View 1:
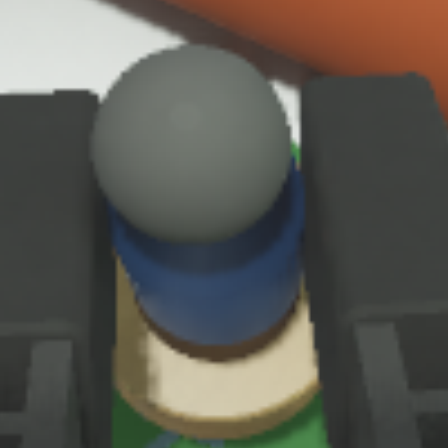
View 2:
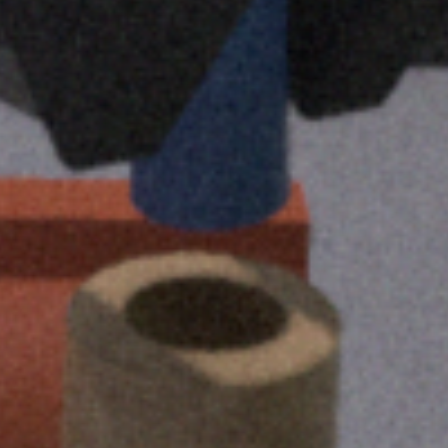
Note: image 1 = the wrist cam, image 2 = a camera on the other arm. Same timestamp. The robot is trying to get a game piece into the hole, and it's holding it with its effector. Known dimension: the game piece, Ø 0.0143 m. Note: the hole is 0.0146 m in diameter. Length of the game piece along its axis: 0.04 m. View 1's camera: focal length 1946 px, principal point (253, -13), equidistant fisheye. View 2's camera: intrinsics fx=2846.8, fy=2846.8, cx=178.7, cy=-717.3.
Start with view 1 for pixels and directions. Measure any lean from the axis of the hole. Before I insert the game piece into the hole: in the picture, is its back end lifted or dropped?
Lifted
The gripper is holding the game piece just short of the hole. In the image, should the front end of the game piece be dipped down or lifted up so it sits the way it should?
up
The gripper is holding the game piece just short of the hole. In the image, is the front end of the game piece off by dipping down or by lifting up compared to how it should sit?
down
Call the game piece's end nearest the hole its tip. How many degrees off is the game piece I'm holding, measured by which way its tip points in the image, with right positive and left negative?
2°
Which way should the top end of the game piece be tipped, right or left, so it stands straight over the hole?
It should be tipped right.
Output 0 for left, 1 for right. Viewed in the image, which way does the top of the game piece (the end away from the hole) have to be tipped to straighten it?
1
